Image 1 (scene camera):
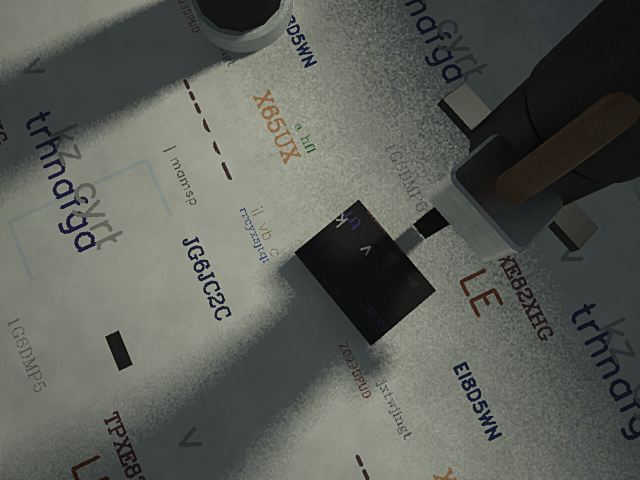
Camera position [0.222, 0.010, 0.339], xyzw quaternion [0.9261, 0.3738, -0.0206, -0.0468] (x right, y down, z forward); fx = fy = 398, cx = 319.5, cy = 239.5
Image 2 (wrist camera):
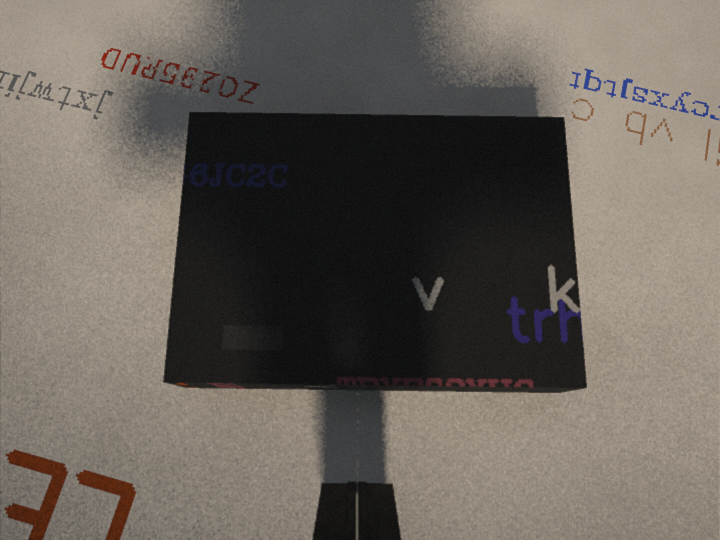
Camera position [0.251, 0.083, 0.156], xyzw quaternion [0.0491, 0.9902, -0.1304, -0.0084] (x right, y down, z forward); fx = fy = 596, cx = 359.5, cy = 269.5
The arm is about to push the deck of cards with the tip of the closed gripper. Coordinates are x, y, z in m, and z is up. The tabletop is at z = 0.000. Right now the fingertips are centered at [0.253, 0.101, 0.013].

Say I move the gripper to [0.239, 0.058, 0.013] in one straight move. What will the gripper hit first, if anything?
The deck of cards

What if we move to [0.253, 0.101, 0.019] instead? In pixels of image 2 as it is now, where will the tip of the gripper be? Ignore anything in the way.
[357, 519]

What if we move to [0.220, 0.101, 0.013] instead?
[502, 499]
